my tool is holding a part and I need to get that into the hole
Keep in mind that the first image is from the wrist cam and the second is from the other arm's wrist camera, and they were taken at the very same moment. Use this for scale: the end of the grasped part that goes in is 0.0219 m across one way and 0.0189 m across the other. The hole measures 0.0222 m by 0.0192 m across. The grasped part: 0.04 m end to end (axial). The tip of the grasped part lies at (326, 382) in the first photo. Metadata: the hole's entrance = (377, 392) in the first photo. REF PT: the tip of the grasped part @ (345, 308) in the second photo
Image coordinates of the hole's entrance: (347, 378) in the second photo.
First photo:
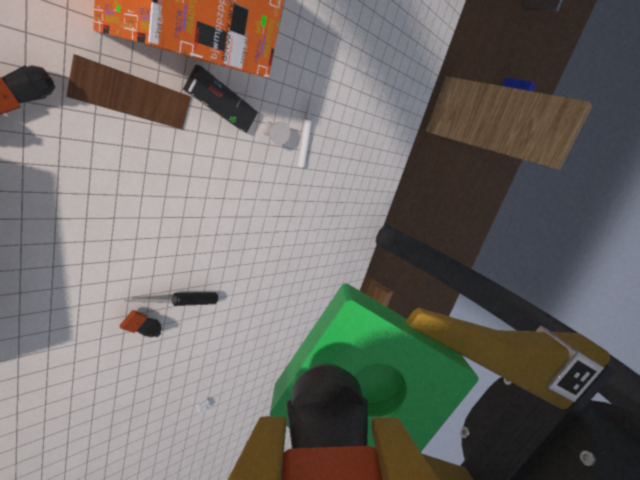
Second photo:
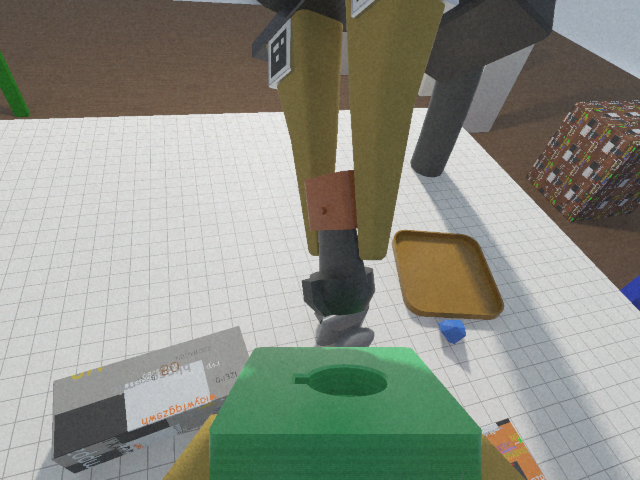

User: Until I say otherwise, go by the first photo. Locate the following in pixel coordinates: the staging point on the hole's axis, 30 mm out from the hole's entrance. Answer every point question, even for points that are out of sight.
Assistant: (398, 467)
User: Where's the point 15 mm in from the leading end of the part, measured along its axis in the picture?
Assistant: (328, 425)
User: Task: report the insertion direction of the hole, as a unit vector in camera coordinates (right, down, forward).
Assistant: [-0.01, -0.22, 0.98]
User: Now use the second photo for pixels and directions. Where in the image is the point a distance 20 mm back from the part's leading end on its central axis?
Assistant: (337, 242)
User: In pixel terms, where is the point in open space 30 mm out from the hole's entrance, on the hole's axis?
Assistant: (347, 254)
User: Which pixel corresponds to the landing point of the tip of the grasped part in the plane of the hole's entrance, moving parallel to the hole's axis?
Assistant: (345, 351)
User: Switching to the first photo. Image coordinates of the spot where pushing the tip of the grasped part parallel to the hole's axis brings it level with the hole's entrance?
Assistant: (324, 358)
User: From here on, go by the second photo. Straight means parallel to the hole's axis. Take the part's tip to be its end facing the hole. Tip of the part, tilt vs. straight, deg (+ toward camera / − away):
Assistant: -5°
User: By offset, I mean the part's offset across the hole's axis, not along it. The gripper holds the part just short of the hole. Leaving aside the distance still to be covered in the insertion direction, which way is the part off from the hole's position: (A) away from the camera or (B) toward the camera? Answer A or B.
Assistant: A
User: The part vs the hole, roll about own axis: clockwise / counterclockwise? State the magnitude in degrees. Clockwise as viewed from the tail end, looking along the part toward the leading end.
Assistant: 34° counterclockwise
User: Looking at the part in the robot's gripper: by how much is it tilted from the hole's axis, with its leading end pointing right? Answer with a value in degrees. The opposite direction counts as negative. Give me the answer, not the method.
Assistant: +6
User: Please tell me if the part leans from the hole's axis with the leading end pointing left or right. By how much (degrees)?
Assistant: 6° right
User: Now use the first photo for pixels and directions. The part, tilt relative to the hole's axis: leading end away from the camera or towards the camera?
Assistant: Towards
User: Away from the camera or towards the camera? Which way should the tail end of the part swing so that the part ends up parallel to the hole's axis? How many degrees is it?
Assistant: 8° towards
